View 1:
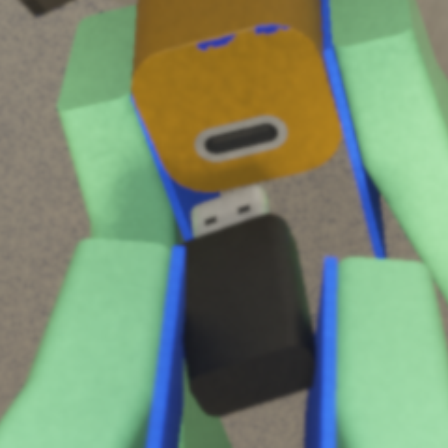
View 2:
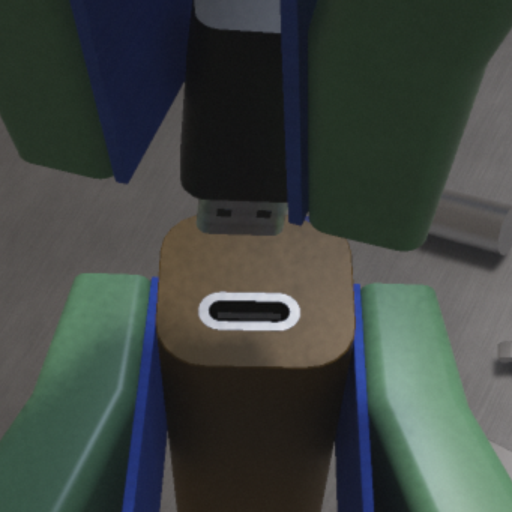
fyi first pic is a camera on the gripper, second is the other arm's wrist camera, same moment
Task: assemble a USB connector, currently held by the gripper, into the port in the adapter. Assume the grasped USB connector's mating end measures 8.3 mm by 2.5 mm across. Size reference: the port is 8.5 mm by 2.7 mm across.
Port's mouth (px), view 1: [241, 138]
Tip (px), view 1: [228, 202]
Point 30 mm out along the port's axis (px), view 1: [246, 339]
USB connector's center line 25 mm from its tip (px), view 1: [255, 381]
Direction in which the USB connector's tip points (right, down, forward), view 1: [-0.13, -0.74, 0.66]
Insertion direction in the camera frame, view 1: [-0.04, -0.76, 0.65]
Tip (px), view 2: [239, 226]
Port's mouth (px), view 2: [249, 311]
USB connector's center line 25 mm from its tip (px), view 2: [273, 5]
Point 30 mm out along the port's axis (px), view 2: [255, 89]
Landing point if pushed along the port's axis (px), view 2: [238, 299]
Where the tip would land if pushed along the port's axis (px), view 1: [227, 130]
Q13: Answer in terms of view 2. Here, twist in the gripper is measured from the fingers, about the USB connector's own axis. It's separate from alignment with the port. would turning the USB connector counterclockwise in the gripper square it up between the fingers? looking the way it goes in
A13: no
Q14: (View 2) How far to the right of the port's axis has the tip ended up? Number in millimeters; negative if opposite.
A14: -1
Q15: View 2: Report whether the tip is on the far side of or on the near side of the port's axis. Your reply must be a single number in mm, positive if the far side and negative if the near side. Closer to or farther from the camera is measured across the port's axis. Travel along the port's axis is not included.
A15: +1
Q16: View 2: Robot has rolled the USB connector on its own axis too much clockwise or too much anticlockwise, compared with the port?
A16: anticlockwise
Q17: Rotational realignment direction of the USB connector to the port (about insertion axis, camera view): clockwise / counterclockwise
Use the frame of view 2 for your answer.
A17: clockwise
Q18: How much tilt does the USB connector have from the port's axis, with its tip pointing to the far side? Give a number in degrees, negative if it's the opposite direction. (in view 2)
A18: 0
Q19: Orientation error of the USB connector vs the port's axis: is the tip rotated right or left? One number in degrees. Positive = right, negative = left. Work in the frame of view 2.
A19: -5
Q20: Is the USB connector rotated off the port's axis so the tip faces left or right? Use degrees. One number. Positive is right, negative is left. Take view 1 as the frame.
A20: -5
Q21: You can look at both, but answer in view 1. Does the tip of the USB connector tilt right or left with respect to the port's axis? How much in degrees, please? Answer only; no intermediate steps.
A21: Left, 5°
